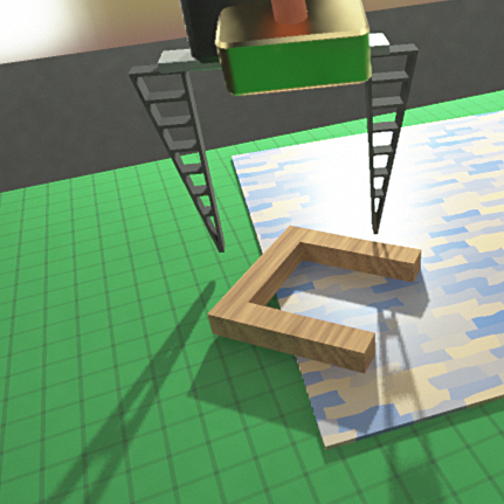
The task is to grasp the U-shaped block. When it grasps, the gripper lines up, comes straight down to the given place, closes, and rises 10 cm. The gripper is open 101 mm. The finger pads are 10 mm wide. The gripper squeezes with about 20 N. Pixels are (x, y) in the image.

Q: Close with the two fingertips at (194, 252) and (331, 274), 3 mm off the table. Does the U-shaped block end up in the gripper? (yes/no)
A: yes
